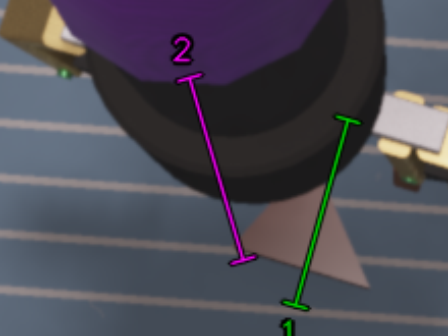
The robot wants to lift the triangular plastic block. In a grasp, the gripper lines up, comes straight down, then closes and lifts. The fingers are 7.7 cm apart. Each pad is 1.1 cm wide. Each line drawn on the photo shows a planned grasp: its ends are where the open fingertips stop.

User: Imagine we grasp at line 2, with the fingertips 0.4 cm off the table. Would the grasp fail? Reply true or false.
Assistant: true
